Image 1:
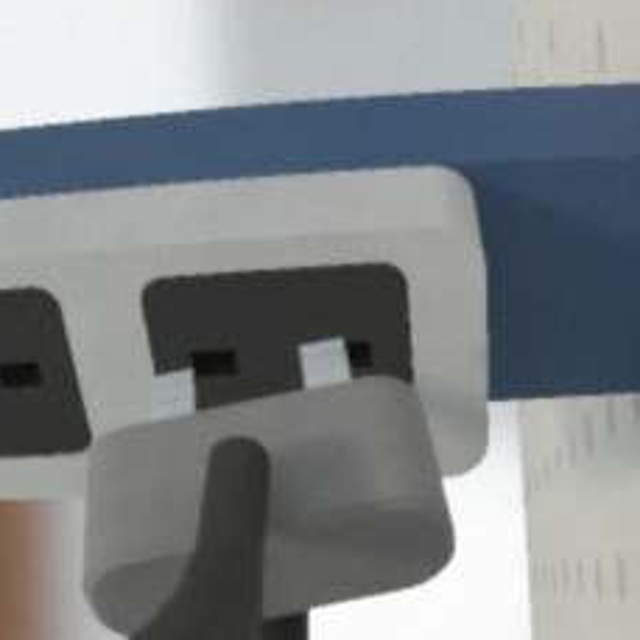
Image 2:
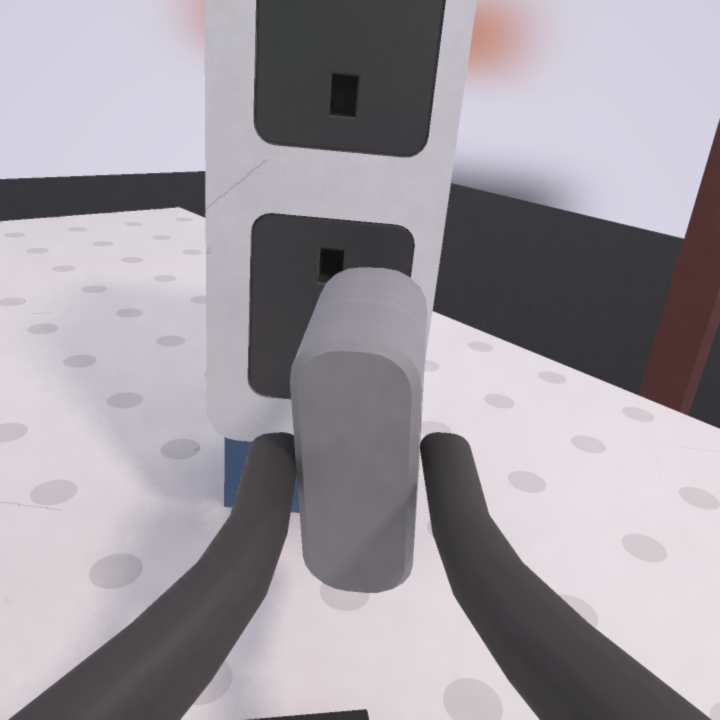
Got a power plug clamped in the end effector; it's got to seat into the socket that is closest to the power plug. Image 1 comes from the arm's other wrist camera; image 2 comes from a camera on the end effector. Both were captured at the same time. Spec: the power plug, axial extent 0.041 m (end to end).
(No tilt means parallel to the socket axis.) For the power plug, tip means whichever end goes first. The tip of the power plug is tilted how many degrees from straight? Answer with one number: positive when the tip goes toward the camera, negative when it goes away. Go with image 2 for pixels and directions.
+7°
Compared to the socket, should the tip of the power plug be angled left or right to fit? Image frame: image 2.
Left.
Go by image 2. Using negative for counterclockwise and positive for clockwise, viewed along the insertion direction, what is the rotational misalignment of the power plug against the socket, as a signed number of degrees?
-5°
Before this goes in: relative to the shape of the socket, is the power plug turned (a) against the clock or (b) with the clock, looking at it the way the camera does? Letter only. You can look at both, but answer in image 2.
a
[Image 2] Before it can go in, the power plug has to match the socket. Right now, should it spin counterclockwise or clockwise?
clockwise
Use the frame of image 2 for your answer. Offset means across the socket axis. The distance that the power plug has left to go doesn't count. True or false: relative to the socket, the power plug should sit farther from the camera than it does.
True
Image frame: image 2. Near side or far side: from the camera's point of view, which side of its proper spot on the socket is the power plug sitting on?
Near side
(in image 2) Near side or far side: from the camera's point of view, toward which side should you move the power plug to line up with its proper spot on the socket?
Far side
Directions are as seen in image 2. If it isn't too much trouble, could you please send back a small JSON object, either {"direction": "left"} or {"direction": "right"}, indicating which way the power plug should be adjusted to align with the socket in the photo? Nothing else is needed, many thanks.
{"direction": "left"}
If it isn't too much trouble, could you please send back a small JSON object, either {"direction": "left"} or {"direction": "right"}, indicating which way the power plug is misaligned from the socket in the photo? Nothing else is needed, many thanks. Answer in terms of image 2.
{"direction": "right"}
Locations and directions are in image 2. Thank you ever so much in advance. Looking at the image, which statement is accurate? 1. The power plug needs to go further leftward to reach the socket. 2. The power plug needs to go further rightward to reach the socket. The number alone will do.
1
